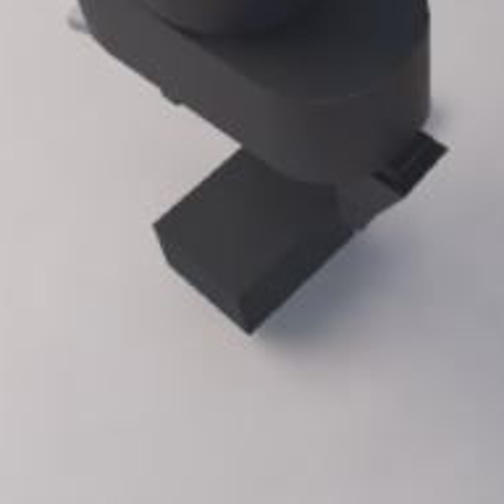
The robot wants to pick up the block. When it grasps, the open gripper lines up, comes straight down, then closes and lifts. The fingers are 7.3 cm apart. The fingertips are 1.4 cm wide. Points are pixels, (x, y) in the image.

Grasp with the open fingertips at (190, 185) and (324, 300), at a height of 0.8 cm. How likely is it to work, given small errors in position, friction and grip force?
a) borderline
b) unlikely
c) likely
c
